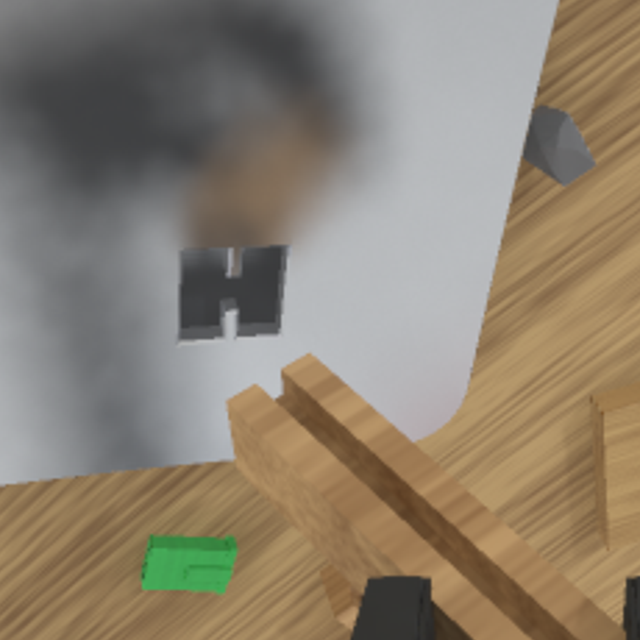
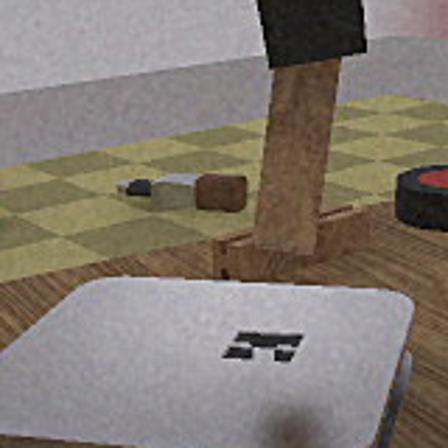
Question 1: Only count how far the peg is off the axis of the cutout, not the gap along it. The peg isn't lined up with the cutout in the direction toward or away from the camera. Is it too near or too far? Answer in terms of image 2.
Too far

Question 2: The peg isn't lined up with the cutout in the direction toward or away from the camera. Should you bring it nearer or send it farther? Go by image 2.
Nearer

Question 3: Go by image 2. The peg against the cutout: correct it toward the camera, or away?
toward the camera

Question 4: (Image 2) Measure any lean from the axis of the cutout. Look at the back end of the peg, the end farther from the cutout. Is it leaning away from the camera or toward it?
Away

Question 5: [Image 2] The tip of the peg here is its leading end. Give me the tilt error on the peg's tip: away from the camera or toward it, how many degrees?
Toward the camera, 24°

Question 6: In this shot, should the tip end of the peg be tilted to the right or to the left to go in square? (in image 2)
It should be tilted to the right.

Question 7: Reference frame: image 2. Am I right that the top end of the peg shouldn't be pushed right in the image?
Yes

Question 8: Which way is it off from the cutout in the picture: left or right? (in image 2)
Right

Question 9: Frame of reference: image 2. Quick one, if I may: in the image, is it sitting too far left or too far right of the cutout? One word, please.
right
